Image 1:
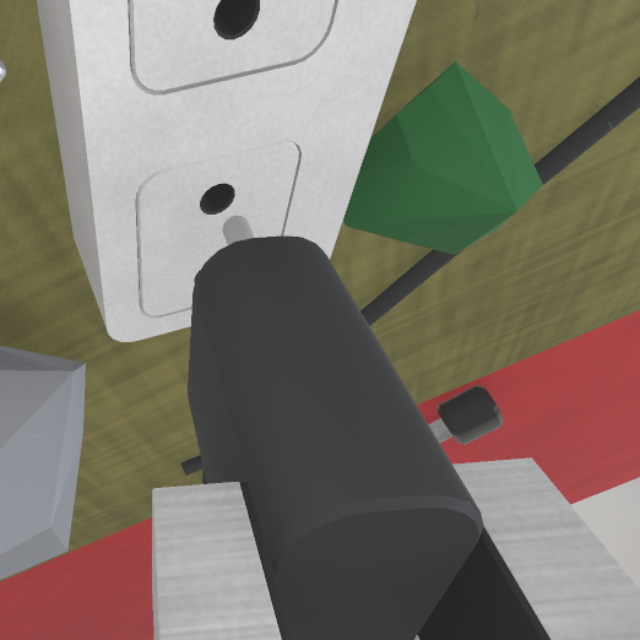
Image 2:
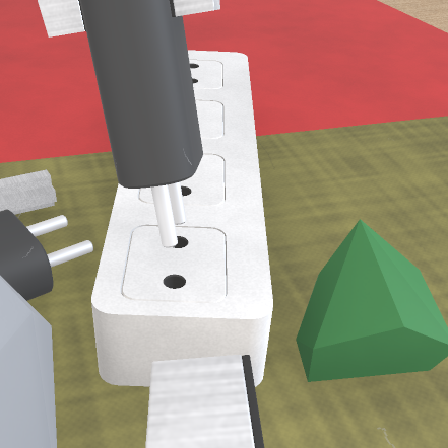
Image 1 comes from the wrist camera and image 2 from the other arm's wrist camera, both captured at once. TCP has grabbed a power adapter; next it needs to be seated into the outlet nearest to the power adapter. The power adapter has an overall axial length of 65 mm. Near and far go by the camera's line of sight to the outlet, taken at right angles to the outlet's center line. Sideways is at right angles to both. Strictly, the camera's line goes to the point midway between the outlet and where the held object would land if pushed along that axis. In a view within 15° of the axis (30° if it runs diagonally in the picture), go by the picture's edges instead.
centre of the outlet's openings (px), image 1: (213, 240)
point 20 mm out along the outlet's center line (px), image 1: (254, 320)
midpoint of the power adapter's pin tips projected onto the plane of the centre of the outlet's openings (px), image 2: (174, 260)
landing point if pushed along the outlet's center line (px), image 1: (211, 239)
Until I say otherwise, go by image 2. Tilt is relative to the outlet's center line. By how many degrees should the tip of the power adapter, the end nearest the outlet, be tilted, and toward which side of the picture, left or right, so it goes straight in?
10° to the left
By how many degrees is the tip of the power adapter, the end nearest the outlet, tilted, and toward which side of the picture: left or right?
10° to the right
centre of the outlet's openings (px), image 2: (176, 261)
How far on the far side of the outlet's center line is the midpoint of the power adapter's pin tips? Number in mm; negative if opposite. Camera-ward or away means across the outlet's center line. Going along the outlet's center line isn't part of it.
0.4
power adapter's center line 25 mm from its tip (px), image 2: (159, 145)
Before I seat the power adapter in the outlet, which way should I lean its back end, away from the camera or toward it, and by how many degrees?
Toward the camera, by 16 degrees.
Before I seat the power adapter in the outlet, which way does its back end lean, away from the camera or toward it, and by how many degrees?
Away from the camera, by 16 degrees.
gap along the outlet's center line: 9.4 mm
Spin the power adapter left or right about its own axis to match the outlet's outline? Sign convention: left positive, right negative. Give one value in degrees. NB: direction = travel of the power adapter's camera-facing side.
-4
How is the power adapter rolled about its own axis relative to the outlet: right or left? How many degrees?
left, 4°
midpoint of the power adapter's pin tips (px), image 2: (175, 233)
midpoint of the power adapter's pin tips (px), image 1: (229, 275)
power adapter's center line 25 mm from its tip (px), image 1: (262, 365)
